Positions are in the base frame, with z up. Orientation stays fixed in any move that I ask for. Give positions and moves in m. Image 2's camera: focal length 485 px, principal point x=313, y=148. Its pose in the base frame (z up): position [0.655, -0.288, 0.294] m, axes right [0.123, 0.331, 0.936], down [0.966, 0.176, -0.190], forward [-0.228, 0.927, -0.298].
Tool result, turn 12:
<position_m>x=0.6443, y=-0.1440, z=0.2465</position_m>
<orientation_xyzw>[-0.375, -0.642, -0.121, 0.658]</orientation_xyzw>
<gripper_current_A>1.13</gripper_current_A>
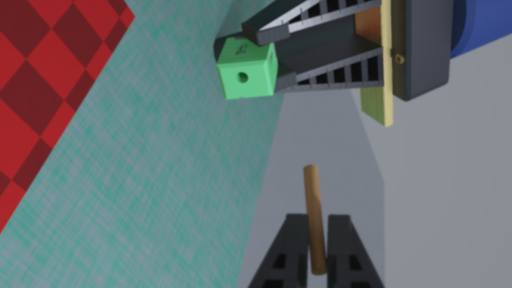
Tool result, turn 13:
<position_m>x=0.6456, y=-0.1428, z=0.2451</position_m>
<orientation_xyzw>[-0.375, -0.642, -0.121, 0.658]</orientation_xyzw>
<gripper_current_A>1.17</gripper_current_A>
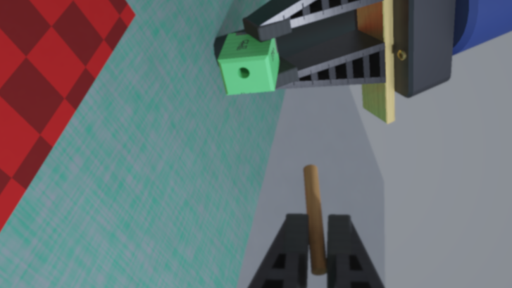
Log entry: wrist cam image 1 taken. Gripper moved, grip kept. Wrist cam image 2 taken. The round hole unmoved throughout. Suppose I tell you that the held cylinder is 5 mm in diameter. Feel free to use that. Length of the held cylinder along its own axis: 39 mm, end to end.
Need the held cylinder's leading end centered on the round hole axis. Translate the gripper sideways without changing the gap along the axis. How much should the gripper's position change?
x=-0.0118, y=-0.0173, z=-0.0232
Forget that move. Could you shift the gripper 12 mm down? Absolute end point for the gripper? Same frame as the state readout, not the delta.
x=0.6456, y=-0.1428, z=0.2331
